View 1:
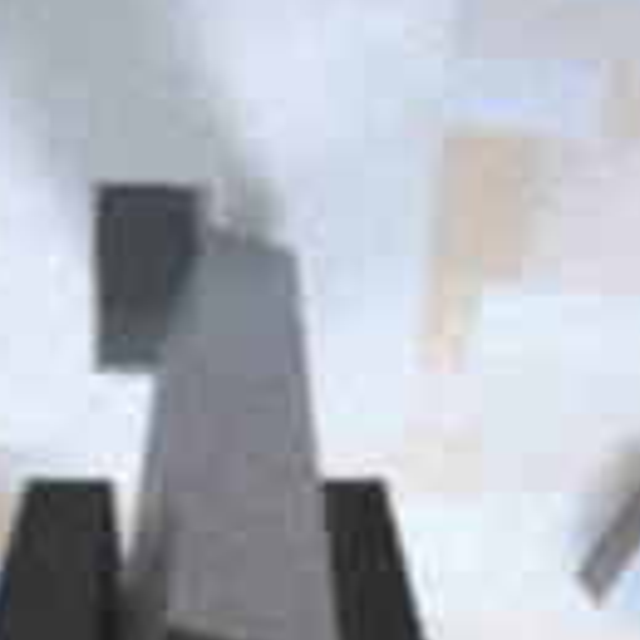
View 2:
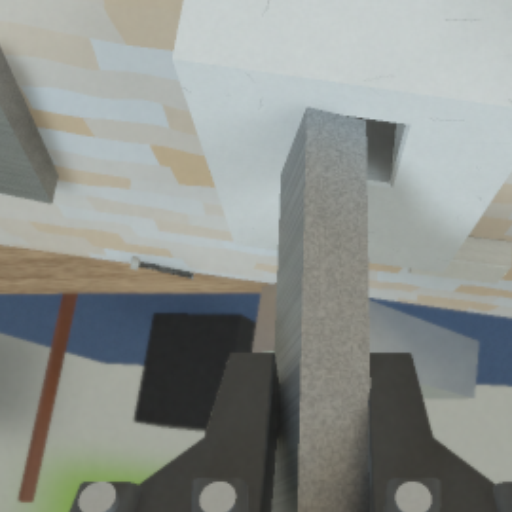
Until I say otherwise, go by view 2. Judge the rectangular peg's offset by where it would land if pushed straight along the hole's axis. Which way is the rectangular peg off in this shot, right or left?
It's off to the left.
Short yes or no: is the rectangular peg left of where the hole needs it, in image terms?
Yes
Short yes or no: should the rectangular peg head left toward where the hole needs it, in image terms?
No
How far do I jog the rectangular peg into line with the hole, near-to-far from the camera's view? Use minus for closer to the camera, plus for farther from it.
+3 mm
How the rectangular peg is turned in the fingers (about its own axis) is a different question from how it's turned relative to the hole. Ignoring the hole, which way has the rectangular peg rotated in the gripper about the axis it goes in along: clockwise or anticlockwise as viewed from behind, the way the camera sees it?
clockwise
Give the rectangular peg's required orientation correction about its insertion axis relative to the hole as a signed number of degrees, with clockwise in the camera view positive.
-15°
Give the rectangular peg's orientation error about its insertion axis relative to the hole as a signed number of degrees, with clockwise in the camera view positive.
15°
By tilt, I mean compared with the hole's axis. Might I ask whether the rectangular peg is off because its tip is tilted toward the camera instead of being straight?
No
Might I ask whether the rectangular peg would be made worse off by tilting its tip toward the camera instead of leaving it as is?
No
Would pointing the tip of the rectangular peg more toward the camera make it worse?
No
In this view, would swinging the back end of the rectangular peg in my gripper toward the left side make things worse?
No
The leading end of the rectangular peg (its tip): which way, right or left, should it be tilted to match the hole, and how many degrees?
Right, 6°
